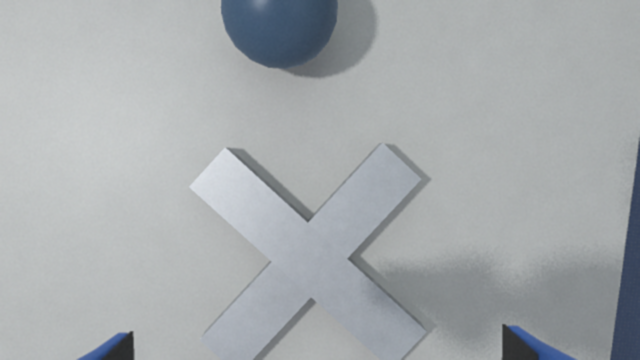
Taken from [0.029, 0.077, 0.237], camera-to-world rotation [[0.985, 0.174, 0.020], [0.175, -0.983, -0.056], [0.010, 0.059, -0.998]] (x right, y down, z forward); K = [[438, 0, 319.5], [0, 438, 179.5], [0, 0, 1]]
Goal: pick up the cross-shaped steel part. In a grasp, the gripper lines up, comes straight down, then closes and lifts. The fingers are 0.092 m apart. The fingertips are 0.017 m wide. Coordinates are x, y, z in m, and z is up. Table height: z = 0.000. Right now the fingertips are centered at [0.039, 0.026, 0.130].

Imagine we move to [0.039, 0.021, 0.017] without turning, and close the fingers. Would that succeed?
No

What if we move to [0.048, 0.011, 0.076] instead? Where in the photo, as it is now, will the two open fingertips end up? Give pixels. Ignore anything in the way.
[212, 338] and [457, 334]

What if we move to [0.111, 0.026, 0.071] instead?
[382, 322] and [618, 317]
